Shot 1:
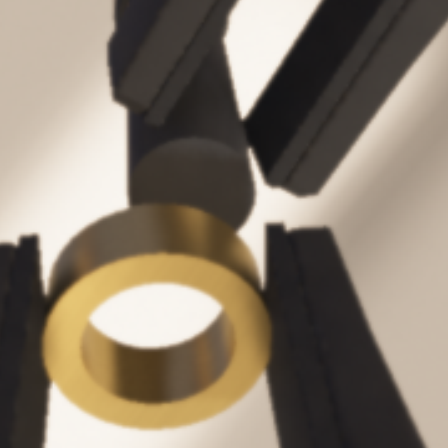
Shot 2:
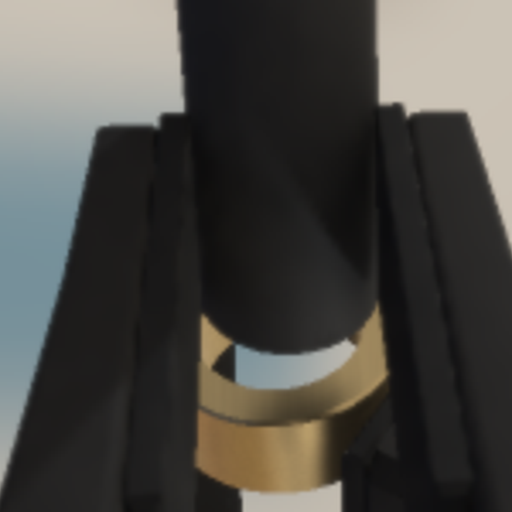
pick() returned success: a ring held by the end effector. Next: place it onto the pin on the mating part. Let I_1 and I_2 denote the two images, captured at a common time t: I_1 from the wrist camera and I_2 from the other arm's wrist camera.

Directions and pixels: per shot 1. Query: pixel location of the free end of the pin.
[191, 195]

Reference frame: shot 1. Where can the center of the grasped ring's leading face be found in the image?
[154, 290]

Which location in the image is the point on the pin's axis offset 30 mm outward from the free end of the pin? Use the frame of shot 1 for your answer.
[212, 381]

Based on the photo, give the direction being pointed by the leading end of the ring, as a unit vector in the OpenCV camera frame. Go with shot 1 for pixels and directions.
[-0.07, -0.45, 0.89]

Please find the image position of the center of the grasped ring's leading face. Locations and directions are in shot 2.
[278, 320]

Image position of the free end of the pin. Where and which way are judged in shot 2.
[289, 287]

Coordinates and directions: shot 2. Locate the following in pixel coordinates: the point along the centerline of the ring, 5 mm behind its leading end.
[284, 361]

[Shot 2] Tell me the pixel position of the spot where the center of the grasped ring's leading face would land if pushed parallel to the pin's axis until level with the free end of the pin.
[274, 230]

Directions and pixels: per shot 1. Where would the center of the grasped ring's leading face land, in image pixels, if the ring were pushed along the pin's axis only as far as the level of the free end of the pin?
[151, 237]

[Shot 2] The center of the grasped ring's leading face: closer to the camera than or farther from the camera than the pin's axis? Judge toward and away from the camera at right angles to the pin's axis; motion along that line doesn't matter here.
farther

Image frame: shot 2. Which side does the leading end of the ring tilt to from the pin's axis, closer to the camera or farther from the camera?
closer

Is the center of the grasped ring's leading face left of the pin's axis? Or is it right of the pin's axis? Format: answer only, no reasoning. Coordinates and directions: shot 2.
left

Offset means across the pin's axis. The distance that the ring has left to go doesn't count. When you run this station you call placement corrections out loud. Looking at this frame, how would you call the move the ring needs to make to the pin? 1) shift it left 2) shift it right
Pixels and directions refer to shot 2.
2

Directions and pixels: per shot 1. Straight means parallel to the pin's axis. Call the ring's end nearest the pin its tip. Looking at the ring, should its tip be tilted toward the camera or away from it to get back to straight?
away

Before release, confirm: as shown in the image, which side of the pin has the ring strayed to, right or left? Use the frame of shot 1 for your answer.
Left

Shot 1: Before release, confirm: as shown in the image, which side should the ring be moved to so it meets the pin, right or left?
Right
